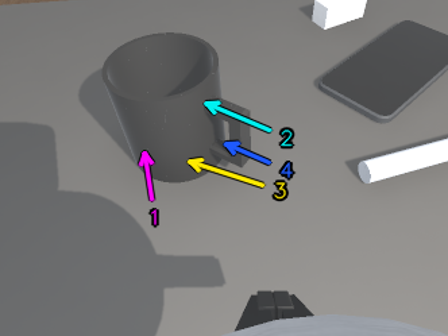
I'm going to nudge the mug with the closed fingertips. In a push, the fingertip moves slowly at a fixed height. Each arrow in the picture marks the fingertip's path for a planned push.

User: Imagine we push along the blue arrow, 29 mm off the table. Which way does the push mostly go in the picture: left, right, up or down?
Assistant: left

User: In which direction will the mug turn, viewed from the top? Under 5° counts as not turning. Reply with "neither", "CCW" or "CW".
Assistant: neither
